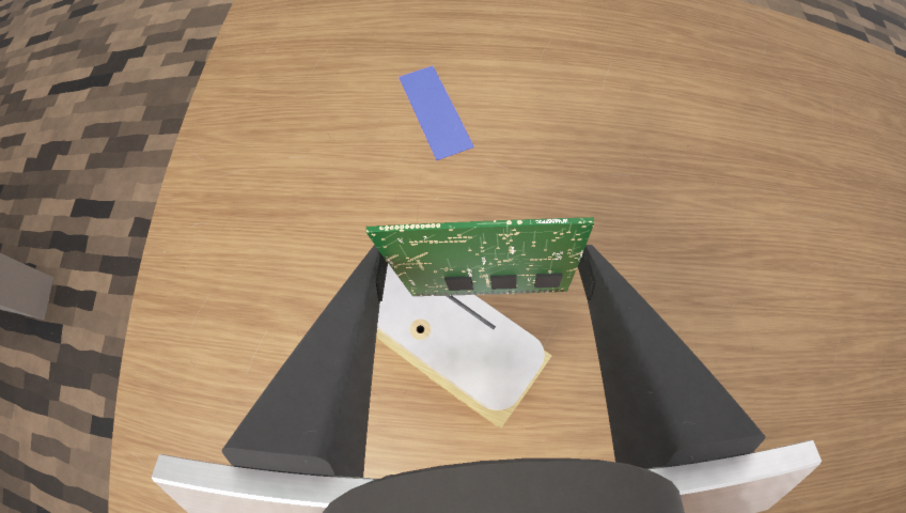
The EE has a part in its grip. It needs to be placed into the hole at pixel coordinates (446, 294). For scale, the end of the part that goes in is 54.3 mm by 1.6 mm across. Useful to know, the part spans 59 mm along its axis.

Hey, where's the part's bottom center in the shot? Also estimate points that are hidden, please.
(489, 292)
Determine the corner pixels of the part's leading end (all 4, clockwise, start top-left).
(414, 292), (565, 287), (565, 292), (414, 296)
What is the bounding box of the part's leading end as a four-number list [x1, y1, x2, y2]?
[414, 287, 565, 296]
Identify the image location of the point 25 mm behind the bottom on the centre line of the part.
(485, 270)
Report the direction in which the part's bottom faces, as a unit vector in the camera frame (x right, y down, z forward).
[0.11, 0.34, 0.93]
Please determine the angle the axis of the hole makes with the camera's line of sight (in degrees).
13.9
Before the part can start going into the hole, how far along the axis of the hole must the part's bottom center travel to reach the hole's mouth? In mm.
Can't tell exactly from nearly end-on: probably 43 to 67 mm. A side view would help.
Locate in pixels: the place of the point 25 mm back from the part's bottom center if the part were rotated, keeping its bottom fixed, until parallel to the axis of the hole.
(493, 272)
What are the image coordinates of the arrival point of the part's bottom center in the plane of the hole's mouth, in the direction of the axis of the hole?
(483, 321)
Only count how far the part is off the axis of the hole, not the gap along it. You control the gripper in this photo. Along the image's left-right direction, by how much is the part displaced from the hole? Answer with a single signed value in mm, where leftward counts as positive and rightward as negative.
-16.9 mm
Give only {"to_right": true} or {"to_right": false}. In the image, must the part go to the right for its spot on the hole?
{"to_right": false}
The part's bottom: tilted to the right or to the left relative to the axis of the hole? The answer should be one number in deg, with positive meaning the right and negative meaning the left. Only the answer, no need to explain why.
+5.1
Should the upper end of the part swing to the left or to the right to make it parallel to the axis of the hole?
Right
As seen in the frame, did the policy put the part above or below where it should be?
Below
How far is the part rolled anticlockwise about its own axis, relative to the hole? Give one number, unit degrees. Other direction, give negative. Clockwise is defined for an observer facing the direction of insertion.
+36.2
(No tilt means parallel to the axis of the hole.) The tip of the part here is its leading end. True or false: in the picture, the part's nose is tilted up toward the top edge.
False
